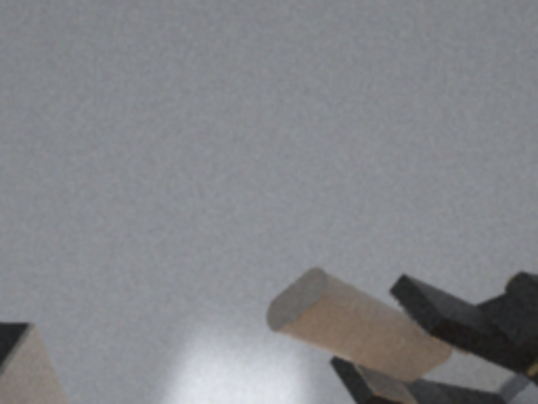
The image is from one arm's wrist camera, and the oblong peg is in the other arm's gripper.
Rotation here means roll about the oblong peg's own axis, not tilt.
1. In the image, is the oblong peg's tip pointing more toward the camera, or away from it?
Toward
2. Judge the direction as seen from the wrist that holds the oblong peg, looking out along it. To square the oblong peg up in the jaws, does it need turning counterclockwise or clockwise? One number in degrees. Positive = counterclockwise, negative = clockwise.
-15
